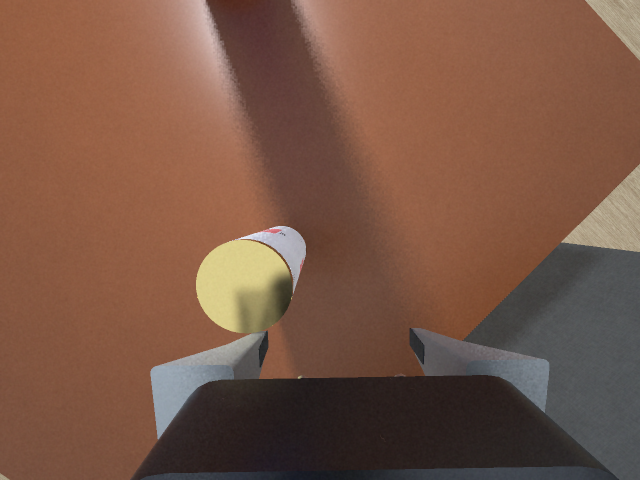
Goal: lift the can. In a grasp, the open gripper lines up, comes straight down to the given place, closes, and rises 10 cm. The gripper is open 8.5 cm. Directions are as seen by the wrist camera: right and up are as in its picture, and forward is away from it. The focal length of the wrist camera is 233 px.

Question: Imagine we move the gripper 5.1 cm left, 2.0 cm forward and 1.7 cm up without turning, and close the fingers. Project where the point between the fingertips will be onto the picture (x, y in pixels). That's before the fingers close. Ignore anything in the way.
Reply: [261, 300]

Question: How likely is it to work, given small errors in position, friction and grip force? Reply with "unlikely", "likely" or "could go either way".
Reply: likely

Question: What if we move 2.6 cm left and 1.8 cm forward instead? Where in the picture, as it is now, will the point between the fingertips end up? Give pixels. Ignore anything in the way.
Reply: [298, 326]

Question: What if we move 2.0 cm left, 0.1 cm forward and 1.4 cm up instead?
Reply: [305, 313]

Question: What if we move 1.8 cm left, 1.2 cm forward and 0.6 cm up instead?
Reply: [309, 321]

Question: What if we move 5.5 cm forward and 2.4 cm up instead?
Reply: [333, 281]

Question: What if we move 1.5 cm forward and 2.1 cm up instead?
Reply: [336, 296]

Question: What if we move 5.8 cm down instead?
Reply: [338, 433]

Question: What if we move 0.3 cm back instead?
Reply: [339, 339]

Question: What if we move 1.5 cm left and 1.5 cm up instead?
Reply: [313, 313]
